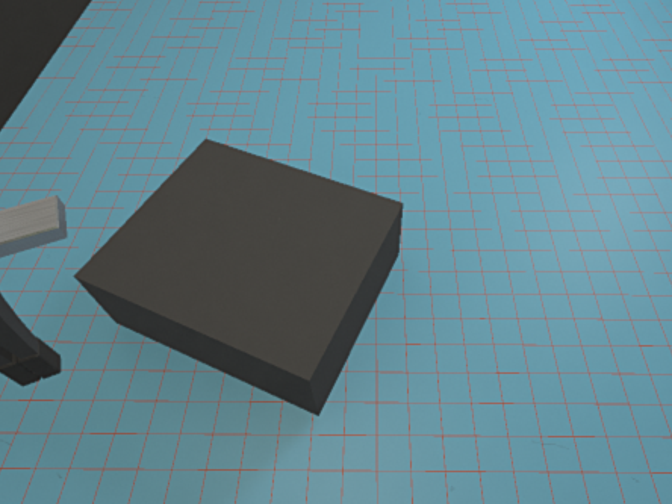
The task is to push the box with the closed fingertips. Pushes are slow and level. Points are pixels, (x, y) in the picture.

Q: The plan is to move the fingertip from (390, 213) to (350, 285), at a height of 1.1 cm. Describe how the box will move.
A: It slides, and turns clockwise by about 20° (seen from above).

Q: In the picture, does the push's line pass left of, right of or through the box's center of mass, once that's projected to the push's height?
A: Right of it

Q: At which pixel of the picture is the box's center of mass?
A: (256, 264)

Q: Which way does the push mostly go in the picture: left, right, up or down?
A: down
